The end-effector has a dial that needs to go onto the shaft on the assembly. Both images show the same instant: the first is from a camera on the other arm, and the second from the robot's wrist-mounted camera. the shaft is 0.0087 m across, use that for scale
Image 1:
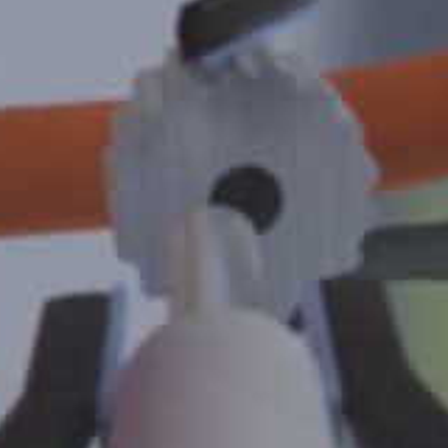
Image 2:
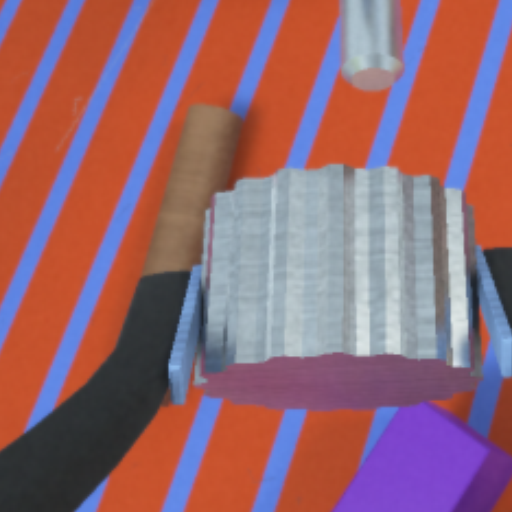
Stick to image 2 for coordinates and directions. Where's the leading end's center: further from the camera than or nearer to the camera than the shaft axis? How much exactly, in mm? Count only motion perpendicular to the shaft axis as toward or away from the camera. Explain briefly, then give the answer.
Image 2: leading end at x=341, y=214, shaft at x=373, y=79
Image 1: leading end at x=246, y=201, shaft at x=213, y=241
Let g be the gap along the axis, d the offset away from image 2's camera, and s the offset to the right in image 2
s ≈ -4.6 mm
In image 2 it looks 16.1 mm out along the axis: 0.85 g + 0.52 d + 0.01 s = 16.1
In image 1 it looks 4.0 mm across the axis (right is positive): -0.99 d - 0.15 s = 4.0
Solving: g = 21.0 mm, d = -3.3 mm
Final answer: nearer, 3.3 mm
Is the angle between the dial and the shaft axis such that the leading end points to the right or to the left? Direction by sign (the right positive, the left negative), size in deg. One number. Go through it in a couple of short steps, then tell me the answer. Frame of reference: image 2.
Leading end at x=341, y=214
20 mm back along its center line: x=340, y=384
If it were straight, that would be at x=344, y=380
The difference has a component of 4.4 px to the left
At about 9.0 px/mm, that's 4.4 / 9.0 = 0.5 mm
Its tail end leans asin(0.5 / 20) = 1° that way, so its leading end points to the right
Final answer: 1
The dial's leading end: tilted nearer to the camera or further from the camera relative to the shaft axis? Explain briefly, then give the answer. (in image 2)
If it were straight, the dial would be seen about 65° from end-on
It's seen about 70° from end-on
Its tail end leans 70 - 65 = 5° further from the camera, so its leading end points nearer to the camera
Final answer: nearer
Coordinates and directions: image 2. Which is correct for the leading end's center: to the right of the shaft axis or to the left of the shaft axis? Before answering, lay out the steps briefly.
Leading end at x=341, y=214, shaft at x=373, y=79
Gap along the axis ≈ 21.0 mm
Pushed straight on, it lands at x=338, y=67
Its miss has a component of 34.5 px to the left
Scale that way ≈ 7.51 px/mm
Offset = 34.5 / 7.51 = 4.6 mm
Final answer: left
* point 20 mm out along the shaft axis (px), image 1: x=211, y=173
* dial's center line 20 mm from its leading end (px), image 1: x=228, y=151
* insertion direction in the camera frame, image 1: [0.11, 0.19, -0.98]
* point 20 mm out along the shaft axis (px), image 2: x=378, y=216
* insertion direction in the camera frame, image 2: [-0.06, -0.83, 0.56]
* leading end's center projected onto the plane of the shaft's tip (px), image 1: x=254, y=276
